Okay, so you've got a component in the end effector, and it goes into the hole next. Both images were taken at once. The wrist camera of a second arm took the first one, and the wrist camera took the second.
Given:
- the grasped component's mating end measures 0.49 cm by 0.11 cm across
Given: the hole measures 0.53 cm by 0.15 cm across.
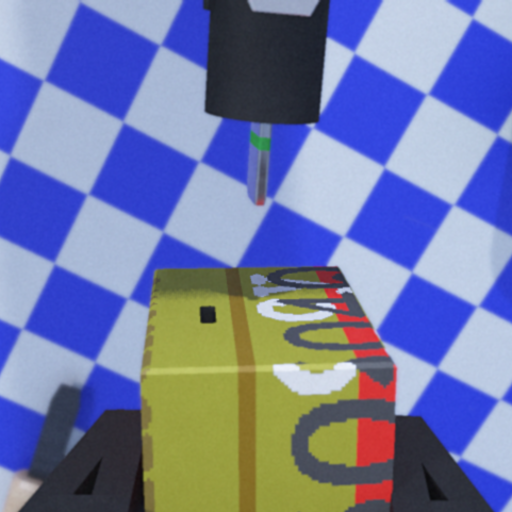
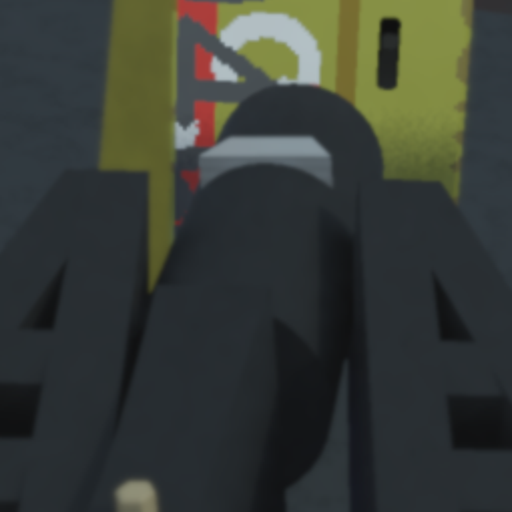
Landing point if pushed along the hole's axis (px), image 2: [323, 52]
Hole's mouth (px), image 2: [388, 53]
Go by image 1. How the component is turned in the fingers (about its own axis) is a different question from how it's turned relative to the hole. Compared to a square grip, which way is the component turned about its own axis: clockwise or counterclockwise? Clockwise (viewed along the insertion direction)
Counterclockwise
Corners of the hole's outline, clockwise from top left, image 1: [199, 305], [215, 305], [216, 323], [200, 323]
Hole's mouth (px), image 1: [207, 314]
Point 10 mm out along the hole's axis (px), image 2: [385, 115]
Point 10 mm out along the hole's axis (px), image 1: [206, 205]
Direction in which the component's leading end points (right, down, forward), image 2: [0.11, -0.33, 0.94]
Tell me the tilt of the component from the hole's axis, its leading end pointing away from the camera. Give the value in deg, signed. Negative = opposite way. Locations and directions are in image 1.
1
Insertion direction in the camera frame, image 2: [0.03, -0.34, 0.94]
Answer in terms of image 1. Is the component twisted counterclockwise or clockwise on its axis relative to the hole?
Counterclockwise
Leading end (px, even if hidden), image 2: [315, 115]
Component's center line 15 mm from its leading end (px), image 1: [268, 23]
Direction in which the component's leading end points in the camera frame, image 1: [-0.09, 0.95, 0.30]
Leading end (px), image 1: [255, 200]
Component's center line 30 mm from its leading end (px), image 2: [233, 371]
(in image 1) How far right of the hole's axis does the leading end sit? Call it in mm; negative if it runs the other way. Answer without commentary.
4.3
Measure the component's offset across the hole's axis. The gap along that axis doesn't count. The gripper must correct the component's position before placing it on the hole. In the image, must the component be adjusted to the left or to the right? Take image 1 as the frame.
To the left
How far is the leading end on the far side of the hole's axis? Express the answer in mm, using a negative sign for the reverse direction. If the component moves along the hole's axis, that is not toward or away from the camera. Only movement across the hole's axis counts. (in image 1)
0.3
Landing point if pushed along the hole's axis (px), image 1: [255, 312]
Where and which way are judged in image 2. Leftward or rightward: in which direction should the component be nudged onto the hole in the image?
Rightward
